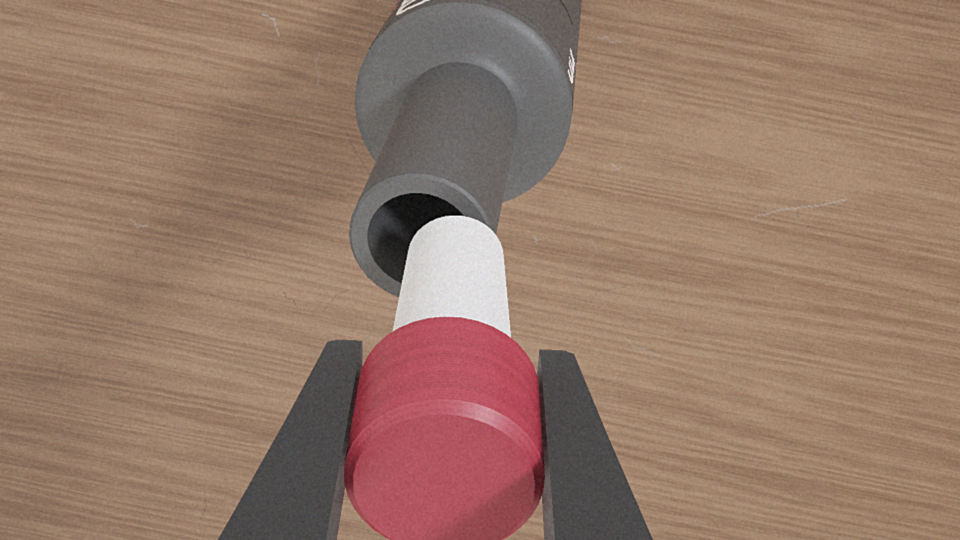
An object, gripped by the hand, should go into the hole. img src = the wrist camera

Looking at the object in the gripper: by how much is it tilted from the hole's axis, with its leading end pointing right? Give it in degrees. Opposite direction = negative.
-5.6
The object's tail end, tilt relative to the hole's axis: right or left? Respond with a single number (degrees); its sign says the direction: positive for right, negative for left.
5.6
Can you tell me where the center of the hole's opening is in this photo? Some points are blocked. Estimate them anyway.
(420, 241)
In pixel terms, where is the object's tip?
(455, 258)
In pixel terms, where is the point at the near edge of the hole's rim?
(433, 195)
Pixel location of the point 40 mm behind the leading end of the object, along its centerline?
(445, 459)
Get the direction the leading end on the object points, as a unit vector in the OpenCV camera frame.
[0.01, -0.51, 0.86]
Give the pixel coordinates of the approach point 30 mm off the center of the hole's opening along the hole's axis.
(379, 370)
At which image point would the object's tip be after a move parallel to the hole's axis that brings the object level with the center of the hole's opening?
(458, 246)
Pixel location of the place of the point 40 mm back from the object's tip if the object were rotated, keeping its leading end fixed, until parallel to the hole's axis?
(406, 453)
